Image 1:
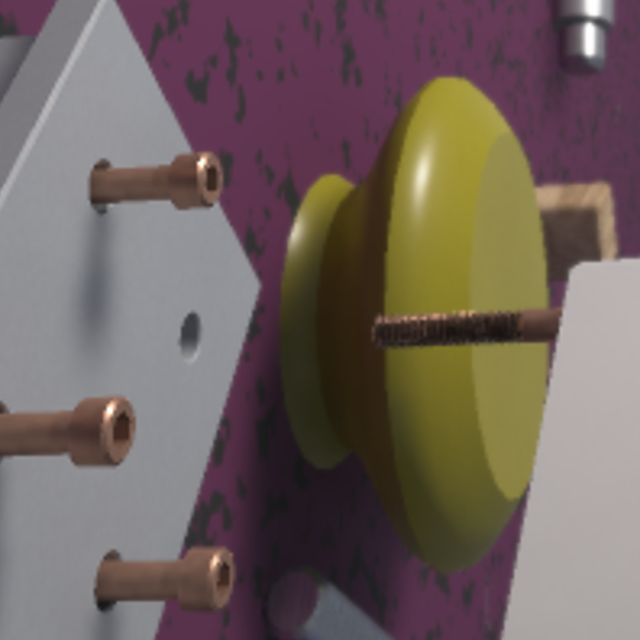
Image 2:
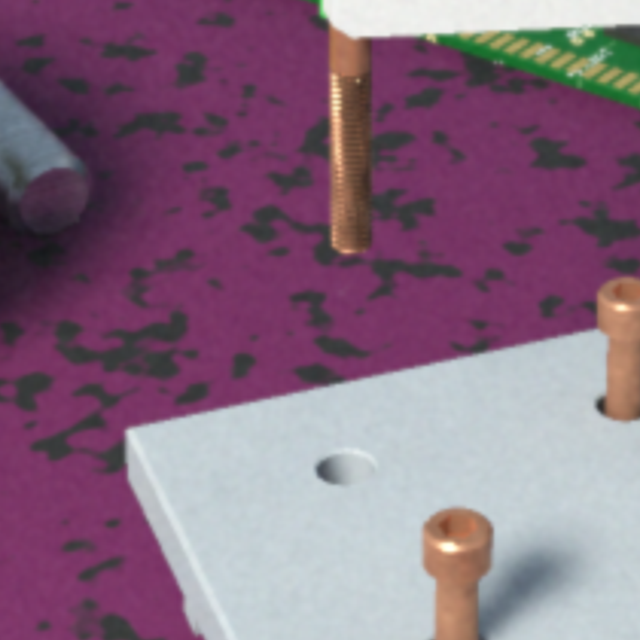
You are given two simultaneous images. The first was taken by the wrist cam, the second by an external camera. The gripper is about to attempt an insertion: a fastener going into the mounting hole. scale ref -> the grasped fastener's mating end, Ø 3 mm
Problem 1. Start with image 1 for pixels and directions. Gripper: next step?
Move the fastener 1 mm away from the camera. Then slide it straight in.
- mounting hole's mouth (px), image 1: [191, 337]
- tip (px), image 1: [378, 332]
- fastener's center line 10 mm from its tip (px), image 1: [482, 328]
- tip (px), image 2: [352, 244]
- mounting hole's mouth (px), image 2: [345, 466]
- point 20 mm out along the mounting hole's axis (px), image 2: [343, 230]
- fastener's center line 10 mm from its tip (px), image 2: [351, 119]
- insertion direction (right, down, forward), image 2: [-0.03, 0.92, 0.39]
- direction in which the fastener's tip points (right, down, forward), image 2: [-0.03, 0.92, 0.39]
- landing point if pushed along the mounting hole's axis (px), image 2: [353, 467]
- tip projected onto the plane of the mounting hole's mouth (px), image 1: [188, 341]
